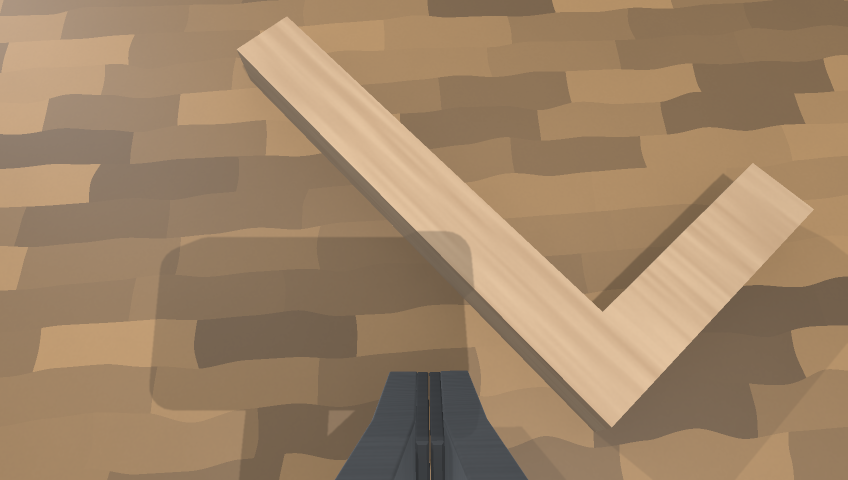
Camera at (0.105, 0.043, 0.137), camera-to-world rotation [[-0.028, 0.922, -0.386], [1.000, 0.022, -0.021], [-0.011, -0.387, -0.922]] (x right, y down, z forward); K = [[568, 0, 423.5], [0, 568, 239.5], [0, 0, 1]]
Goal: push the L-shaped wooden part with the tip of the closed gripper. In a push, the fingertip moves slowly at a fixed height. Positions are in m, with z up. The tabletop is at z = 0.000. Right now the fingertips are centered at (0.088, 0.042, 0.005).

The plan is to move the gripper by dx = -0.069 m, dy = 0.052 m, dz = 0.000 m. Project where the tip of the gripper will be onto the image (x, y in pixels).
(627, 141)

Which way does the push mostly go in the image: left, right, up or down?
up

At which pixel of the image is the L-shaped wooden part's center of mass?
(502, 220)

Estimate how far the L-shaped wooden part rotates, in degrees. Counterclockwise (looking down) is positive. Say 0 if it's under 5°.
45
